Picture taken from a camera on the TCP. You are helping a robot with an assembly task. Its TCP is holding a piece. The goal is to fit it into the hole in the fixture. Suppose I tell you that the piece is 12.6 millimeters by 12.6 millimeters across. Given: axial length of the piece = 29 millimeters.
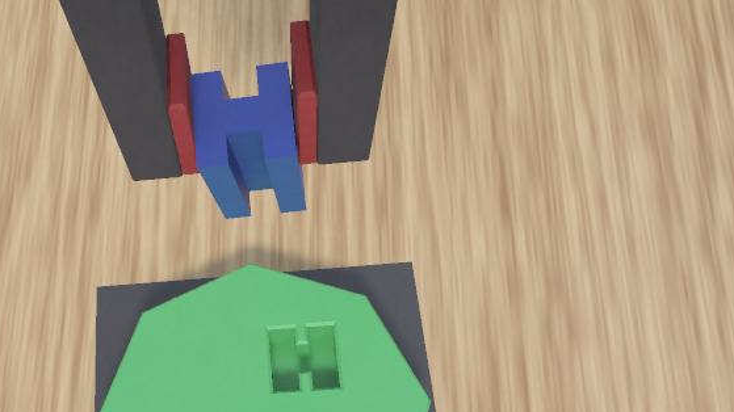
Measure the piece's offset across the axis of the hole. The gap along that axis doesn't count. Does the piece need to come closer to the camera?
Yes.

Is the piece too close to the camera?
No.

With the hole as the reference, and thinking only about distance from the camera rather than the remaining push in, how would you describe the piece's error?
Further from the camera than the target

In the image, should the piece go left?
No

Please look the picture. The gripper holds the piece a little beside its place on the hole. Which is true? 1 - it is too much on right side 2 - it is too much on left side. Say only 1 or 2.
2

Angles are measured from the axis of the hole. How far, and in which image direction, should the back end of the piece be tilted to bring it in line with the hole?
3° to the right

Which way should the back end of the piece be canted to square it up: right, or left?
It should be canted right.

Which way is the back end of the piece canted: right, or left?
It's canted left.

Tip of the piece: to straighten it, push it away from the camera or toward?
Toward
